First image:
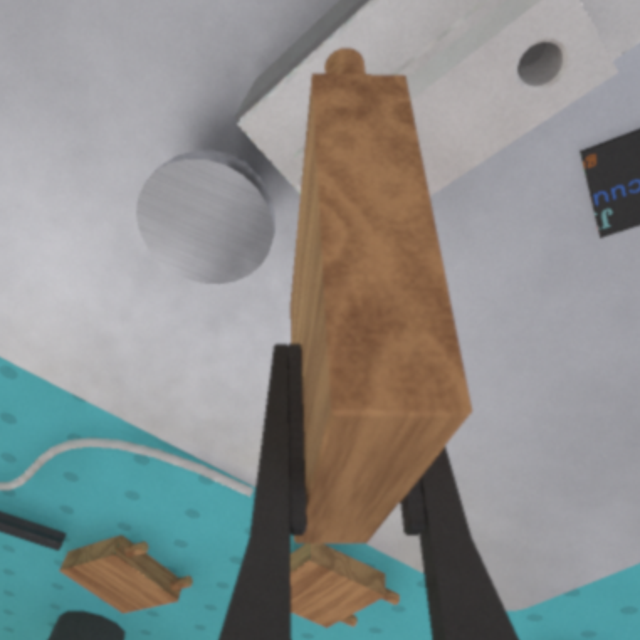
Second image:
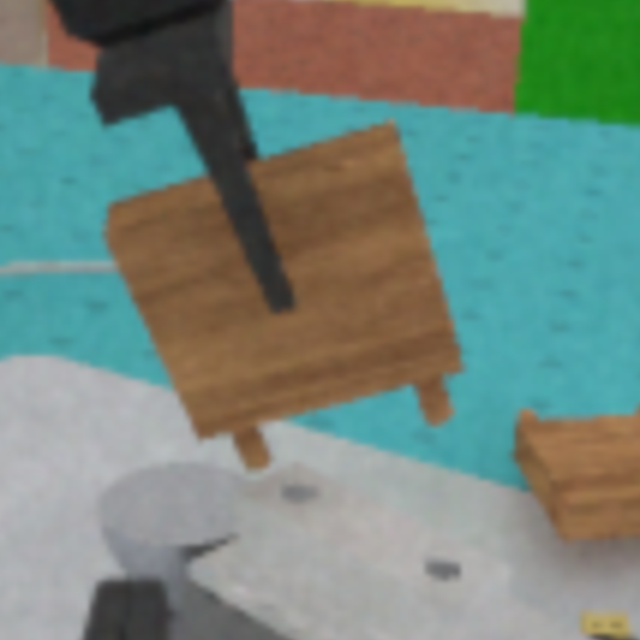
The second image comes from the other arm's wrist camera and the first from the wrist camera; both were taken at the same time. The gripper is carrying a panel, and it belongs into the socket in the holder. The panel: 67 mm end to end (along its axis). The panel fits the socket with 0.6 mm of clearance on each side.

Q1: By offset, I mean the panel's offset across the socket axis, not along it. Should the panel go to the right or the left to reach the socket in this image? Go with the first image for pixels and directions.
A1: The right
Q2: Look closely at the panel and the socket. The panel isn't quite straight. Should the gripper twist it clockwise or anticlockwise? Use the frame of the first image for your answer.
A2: clockwise
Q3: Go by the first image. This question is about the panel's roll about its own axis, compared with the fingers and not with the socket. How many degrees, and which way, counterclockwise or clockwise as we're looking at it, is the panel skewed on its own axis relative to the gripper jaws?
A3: 2 degrees clockwise
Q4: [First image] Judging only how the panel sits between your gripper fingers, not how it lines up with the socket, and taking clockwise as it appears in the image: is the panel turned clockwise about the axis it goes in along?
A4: Yes
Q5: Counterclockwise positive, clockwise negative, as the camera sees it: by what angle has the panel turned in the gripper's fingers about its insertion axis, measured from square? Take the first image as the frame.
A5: -2°
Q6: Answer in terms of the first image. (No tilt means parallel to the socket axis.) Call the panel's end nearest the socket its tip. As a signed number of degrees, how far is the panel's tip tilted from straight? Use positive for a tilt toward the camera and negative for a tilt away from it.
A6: +20°
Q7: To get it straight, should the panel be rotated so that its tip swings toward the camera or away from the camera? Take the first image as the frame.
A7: Away from the camera
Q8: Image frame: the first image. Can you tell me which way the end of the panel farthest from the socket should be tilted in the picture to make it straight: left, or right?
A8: Left
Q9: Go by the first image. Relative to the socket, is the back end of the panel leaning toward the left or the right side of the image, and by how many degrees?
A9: Toward the right side, 5 degrees
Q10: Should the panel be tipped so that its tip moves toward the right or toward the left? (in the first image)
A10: Its tip should move toward the right.
